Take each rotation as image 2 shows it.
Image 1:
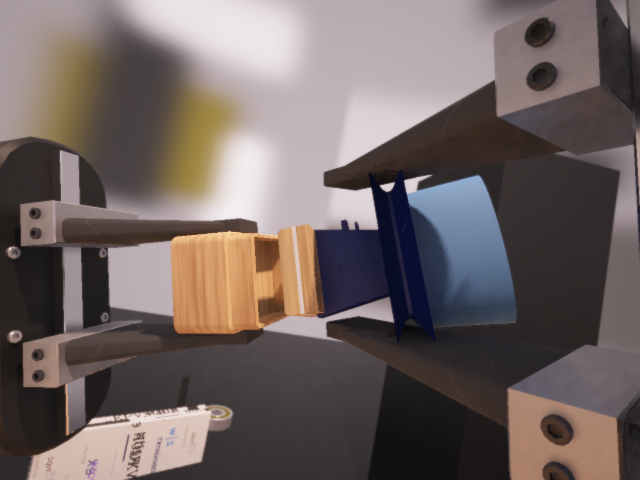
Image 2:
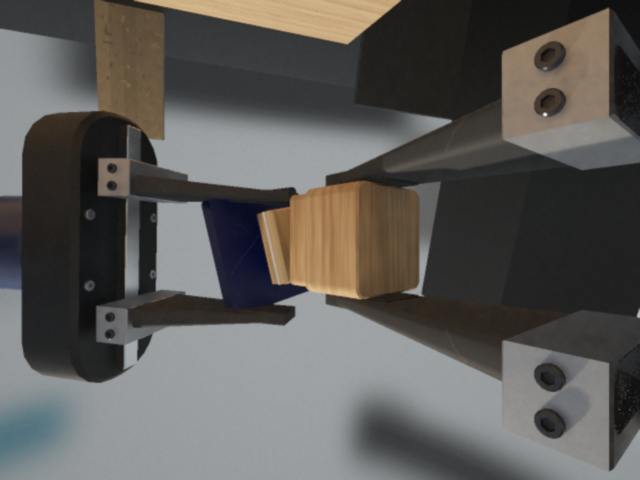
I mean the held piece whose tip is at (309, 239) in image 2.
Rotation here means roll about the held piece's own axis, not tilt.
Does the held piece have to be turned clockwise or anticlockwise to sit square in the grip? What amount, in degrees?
Clockwise, 12 degrees
